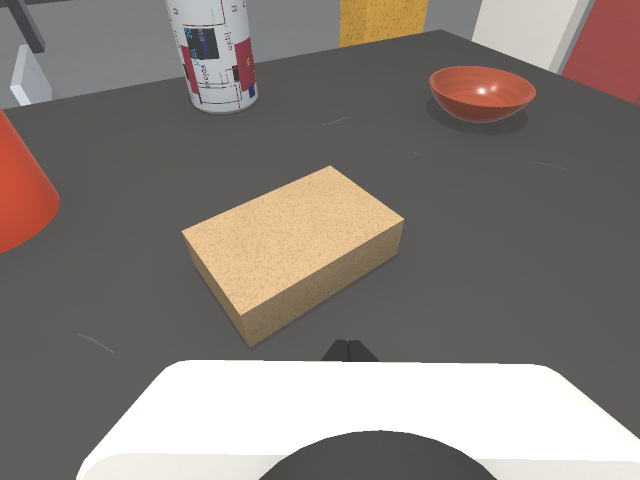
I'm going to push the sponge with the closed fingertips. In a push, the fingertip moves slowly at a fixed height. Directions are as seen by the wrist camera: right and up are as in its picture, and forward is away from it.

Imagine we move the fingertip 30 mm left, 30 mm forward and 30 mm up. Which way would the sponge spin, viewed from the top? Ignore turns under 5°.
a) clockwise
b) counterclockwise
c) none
a
